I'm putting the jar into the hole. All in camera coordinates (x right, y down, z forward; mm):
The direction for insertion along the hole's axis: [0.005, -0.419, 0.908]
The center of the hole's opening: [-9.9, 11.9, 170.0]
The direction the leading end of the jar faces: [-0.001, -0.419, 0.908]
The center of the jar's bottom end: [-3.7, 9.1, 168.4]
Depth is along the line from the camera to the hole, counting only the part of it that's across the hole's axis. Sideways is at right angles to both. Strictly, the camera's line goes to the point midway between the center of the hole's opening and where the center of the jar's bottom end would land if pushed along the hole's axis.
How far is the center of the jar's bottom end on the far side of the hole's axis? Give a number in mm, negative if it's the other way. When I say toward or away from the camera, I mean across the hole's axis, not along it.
-3.8
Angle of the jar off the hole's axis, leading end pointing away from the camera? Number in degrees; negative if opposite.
0
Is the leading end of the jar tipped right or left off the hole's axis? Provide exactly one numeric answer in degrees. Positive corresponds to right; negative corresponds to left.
0
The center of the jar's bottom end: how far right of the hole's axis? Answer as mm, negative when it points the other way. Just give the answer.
5.9
